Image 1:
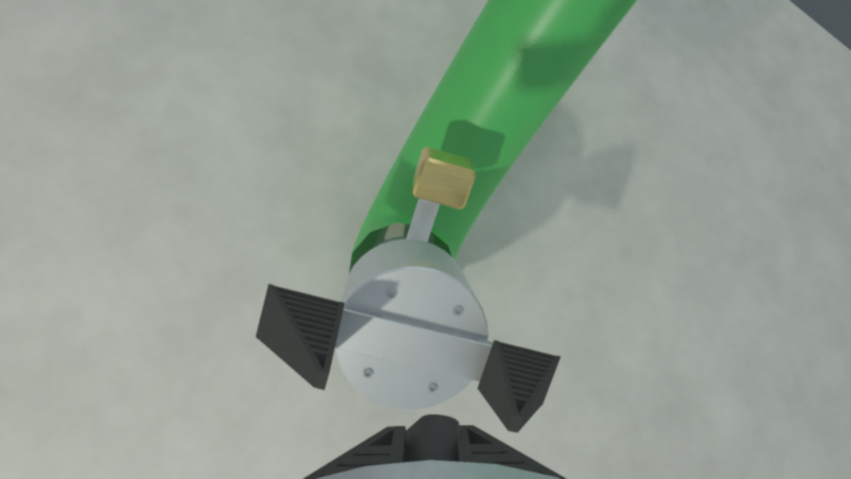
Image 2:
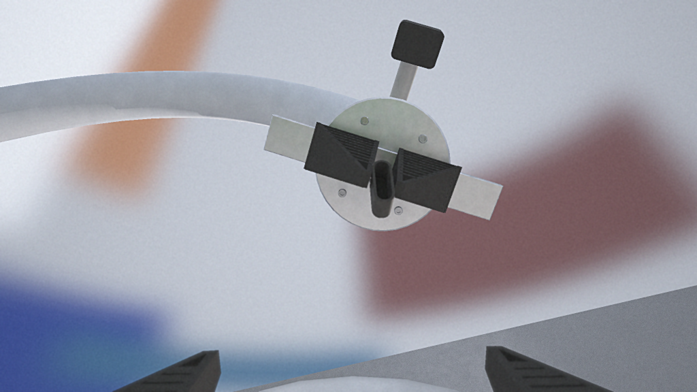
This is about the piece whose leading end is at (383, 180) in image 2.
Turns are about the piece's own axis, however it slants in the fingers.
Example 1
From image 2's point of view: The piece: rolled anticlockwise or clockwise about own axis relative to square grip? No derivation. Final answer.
Anticlockwise

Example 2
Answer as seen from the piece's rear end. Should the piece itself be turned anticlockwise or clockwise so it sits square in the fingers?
Anticlockwise

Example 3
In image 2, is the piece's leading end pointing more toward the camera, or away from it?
Toward

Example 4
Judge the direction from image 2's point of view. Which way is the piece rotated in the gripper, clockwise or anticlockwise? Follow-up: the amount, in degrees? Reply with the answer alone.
Anticlockwise, 19°

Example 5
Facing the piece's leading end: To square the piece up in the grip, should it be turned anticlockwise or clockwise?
Clockwise
